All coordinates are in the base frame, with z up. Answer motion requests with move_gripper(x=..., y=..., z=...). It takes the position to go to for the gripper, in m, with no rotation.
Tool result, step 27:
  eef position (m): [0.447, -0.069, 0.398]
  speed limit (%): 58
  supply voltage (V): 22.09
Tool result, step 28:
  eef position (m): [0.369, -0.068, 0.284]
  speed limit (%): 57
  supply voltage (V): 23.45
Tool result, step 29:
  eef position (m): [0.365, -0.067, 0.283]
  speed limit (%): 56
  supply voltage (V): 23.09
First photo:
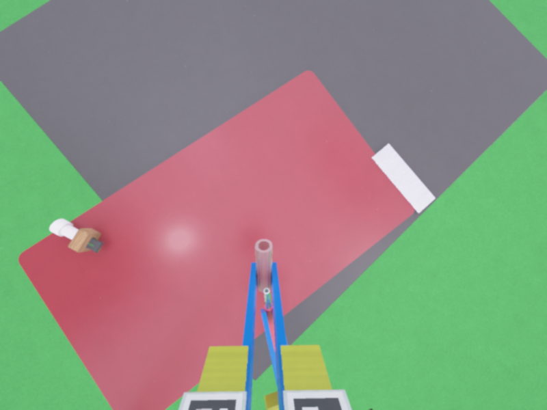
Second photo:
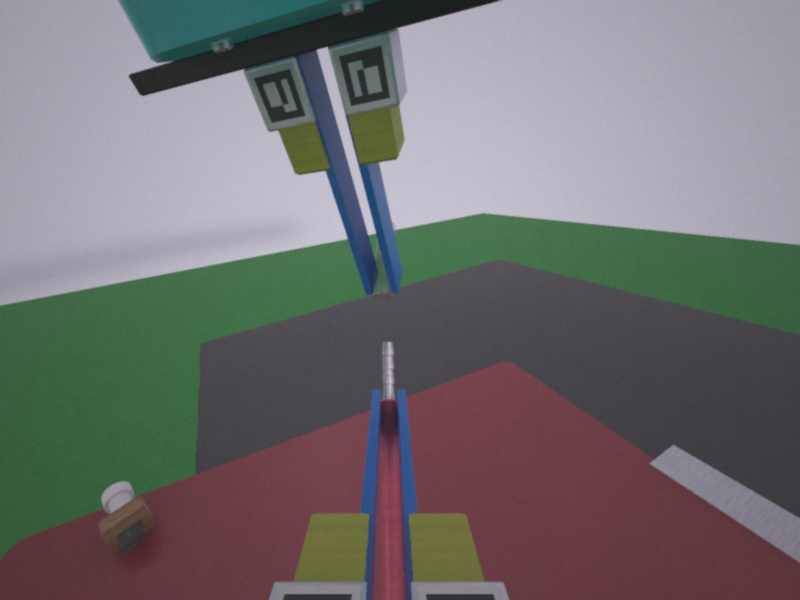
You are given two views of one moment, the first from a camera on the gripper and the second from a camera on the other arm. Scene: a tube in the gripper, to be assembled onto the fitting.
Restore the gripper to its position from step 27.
move_gripper(x=0.447, y=-0.069, z=0.398)
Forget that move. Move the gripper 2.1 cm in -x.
move_gripper(x=0.344, y=-0.067, z=0.283)
